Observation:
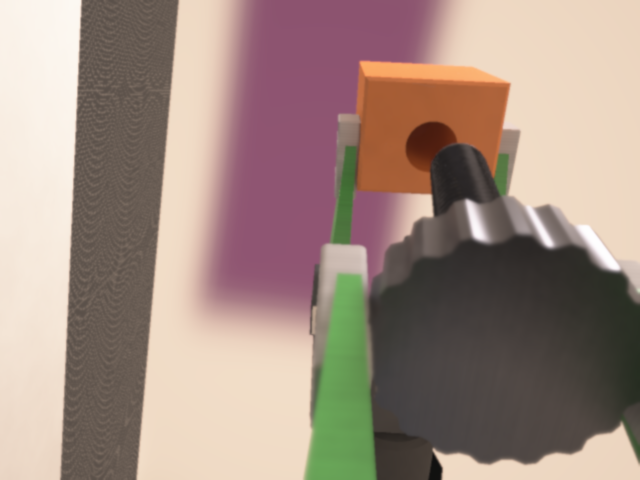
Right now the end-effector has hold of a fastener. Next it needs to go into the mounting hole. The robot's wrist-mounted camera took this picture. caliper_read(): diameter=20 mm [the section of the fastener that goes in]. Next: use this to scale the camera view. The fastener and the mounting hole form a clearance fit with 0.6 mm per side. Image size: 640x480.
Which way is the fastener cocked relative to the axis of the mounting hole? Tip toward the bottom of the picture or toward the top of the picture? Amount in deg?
2° up
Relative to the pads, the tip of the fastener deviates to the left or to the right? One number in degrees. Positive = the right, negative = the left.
7
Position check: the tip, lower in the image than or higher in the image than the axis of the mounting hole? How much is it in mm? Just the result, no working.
0.4 mm lower
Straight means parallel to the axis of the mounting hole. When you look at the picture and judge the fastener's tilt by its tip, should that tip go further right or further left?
The tip should go further left.
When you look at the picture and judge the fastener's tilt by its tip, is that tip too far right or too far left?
The tip is too far right.
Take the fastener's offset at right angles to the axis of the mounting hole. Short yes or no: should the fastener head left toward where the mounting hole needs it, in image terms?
Yes
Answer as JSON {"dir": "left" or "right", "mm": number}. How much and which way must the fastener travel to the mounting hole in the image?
{"dir": "left", "mm": 4.7}
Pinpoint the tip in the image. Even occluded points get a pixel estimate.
(457, 168)
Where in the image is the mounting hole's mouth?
(431, 147)
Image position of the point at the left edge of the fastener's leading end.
(432, 167)
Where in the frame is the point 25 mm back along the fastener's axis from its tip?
(463, 192)
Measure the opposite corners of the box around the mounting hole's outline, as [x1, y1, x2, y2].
[405, 121, 457, 172]
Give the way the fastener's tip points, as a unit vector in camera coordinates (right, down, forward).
[0.16, -0.42, 0.89]
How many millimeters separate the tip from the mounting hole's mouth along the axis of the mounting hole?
30.6 mm
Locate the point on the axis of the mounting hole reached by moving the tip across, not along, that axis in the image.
(444, 167)
